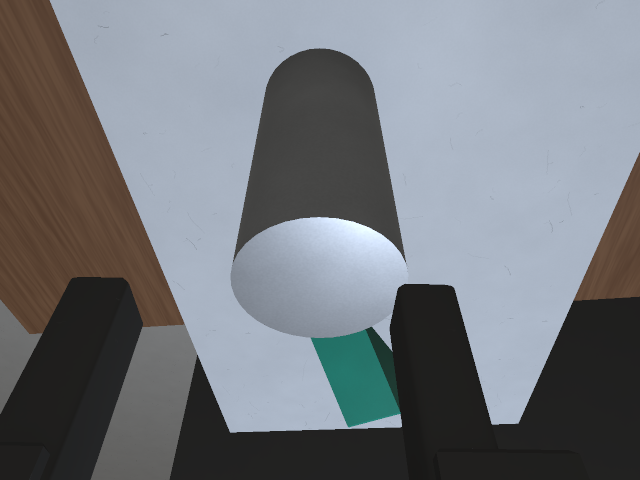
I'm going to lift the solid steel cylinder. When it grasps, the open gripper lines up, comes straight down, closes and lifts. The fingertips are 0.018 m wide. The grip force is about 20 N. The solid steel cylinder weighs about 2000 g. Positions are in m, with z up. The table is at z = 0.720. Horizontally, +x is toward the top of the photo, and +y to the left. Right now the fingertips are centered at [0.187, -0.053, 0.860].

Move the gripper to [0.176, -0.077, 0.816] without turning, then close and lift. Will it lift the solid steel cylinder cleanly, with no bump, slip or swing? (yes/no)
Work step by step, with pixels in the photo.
Open fingertips: [262, 214] and [448, 218]
Their height above the table: 0.096 m
Way in: a finger hits the solid steel cylinder at [248, 240].
Answer: no

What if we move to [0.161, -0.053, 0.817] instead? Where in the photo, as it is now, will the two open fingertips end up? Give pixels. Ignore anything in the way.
[194, 250] and [370, 254]

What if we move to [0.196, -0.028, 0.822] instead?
[78, 171] and [291, 176]

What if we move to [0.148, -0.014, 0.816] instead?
[92, 275] and [259, 278]
